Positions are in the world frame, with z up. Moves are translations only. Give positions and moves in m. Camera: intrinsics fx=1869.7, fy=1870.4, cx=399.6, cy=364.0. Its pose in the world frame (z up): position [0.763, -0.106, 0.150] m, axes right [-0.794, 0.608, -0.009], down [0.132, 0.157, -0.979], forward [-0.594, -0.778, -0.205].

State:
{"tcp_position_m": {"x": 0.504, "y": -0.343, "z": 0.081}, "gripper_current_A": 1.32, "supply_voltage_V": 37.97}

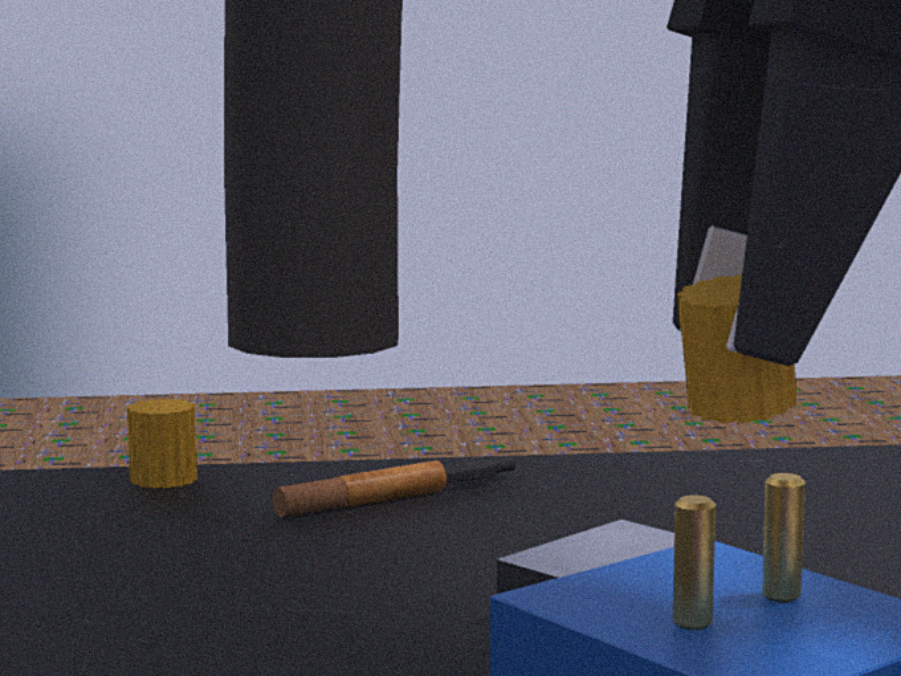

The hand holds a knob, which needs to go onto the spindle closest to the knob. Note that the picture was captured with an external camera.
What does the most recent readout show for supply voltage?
37.97 V
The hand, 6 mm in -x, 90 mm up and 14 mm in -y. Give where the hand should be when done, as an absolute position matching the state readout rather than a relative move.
{"x": 0.498, "y": -0.357, "z": 0.171}
